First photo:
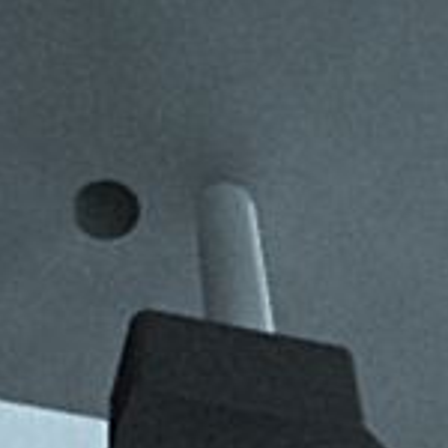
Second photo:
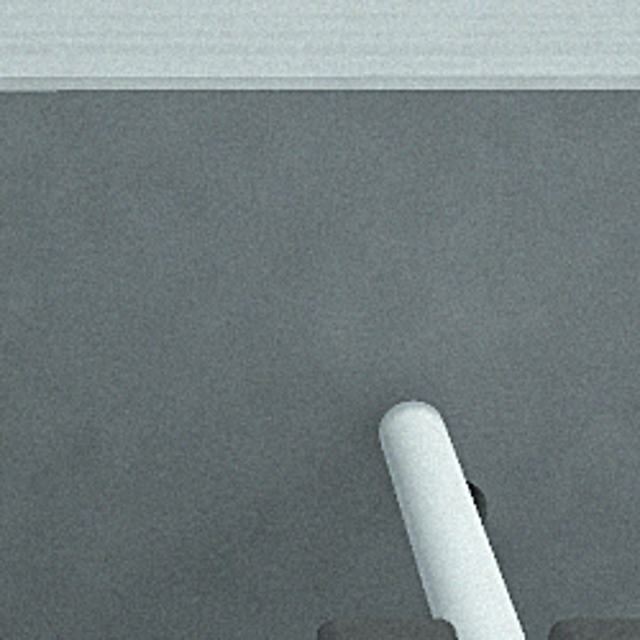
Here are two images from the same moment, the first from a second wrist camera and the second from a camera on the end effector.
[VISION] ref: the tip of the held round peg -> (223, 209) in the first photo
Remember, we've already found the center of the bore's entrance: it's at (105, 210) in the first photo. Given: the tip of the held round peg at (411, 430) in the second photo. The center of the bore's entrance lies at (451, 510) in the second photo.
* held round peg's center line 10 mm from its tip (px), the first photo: (234, 294)
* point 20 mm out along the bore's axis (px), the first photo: (95, 373)
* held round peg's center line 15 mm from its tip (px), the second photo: (452, 551)
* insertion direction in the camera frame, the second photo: [0.00, -0.31, 0.95]
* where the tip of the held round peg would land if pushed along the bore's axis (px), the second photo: (407, 410)
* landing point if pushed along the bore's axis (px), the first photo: (222, 191)
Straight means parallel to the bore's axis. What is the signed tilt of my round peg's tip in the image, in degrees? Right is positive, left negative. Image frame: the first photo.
-3°
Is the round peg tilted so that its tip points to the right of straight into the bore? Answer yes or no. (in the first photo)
no
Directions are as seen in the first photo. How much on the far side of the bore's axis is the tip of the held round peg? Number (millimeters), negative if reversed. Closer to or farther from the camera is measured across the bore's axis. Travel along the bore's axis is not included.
-2
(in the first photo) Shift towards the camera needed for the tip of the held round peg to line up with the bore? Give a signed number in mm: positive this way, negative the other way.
-2
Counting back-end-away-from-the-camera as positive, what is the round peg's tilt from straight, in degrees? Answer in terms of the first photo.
4 degrees
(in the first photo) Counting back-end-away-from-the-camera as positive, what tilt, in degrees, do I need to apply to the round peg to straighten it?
-4 degrees
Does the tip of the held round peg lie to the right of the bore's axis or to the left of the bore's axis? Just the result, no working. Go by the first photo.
right
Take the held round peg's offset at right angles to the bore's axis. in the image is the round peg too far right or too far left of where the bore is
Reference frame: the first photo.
too far right
